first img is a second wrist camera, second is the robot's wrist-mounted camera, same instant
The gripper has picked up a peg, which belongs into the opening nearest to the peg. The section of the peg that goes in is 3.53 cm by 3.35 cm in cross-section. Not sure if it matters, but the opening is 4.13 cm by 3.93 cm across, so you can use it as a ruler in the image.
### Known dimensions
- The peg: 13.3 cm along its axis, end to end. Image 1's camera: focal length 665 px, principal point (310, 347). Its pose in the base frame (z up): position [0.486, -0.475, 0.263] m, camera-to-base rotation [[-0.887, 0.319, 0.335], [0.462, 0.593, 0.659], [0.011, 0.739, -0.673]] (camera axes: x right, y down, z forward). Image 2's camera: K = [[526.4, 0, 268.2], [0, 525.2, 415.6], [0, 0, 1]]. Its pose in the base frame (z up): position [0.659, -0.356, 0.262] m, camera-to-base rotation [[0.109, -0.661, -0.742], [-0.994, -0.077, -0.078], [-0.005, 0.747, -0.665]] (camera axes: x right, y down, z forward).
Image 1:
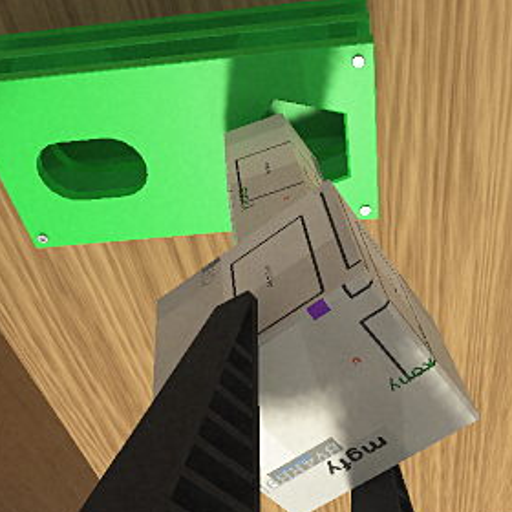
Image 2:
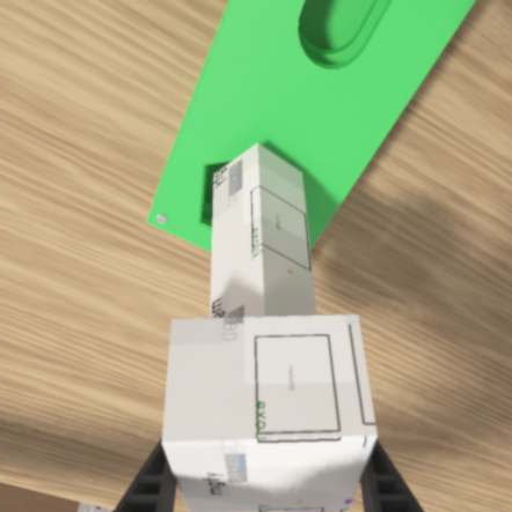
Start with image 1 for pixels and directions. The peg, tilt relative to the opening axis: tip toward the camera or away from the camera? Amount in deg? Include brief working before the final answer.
If it were straight, the peg would be seen about 32° from end-on
It's seen about 24° from end-on
Its back end leans 32 - 24 = 8° toward the camera, so its tip points away from the camera
=> 8° away
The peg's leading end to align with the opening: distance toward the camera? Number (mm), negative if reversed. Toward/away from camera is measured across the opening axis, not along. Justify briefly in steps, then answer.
Image 1: tip at (266, 160), opening at (299, 150)
Image 2: tip at (258, 186), opening at (243, 203)
Let g be the gap along the axis, d the offset away from image 1's camera, and s the offset to the right in image 1
s ≈ -12.2 mm
In image 1 it looks 3.6 mm out along the axis: 0.52 g + 0.85 d + 0.04 s = 3.6
In image 2 it looks -7.1 mm out along the axis: 0.44 g - 0.46 d + 0.77 s = -7.1
Solving: g = 6.2 mm, d = 1.0 mm
=> 1.0
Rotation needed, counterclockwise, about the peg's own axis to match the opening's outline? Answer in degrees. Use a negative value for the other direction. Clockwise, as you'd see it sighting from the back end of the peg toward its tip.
-28
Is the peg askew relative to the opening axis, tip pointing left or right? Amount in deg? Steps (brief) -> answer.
Tip at (266, 160)
50 mm back along its center line: (282, 227)
If it were straight, that would be at (260, 247)
The difference has a component of 20.7 px right
At about 3.19 px/mm, that's 20.7 / 3.19 = 6.5 mm
Its back end leans asin(6.5 / 50) = 7° that way, so its tip points left
=> 7° left
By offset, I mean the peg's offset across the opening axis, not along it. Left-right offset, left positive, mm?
12.2 mm
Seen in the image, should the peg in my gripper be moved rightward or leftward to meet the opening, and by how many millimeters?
Rightward, 12.2 mm
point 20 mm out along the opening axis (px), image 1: (299, 181)
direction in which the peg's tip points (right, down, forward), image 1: [-0.15, -0.63, 0.76]
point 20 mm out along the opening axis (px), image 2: (241, 226)
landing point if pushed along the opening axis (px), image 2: (258, 179)
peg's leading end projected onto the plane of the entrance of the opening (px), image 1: (266, 151)
